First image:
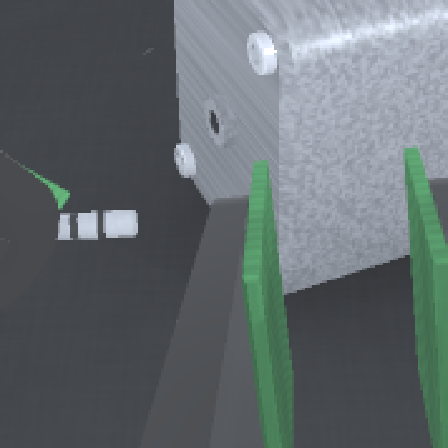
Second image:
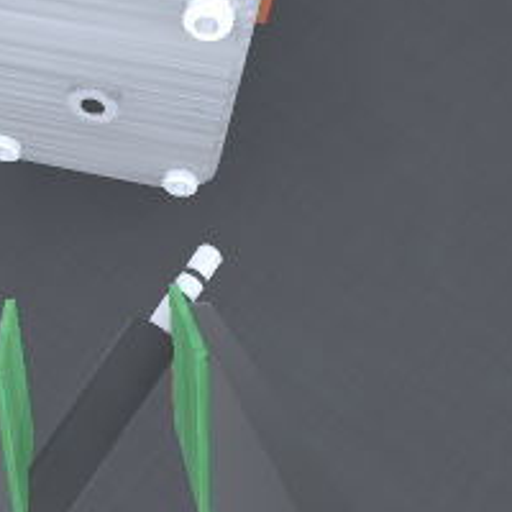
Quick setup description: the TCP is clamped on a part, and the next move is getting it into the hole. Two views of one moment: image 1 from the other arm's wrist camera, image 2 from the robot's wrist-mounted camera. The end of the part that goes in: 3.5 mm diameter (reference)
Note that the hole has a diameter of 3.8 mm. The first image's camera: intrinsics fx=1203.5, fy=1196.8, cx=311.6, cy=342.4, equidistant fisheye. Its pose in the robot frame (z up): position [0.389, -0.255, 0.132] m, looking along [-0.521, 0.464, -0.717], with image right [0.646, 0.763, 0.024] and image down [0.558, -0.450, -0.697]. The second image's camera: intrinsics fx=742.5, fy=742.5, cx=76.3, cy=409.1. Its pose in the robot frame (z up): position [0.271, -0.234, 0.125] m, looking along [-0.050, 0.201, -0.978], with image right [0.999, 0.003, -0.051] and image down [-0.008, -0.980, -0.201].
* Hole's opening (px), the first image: (214, 122)
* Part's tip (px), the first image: (137, 222)
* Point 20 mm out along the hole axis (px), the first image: (88, 157)
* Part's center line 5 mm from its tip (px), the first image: (99, 224)
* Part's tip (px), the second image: (212, 250)
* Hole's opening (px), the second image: (92, 106)
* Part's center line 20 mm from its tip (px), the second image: (130, 371)
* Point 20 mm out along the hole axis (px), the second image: (59, 230)
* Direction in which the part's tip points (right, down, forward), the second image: [0.56, -0.81, 0.14]
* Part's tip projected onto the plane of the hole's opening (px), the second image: (241, 118)
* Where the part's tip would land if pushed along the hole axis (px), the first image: (276, 182)
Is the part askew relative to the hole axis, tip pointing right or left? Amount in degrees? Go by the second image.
Right, 20°
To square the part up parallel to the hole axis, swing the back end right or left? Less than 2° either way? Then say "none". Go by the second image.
Right
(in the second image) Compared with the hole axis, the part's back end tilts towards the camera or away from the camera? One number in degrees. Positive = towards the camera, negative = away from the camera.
-1
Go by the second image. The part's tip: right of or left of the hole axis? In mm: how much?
Right, 21 mm
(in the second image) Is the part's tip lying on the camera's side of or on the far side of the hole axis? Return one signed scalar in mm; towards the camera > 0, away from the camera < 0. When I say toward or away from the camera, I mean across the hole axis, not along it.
5
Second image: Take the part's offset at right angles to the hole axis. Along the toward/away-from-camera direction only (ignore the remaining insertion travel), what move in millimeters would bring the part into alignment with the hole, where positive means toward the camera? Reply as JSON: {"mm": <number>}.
{"mm": -5}
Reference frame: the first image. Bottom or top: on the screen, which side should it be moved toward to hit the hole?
top
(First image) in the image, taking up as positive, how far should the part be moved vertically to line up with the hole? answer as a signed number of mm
+11 mm
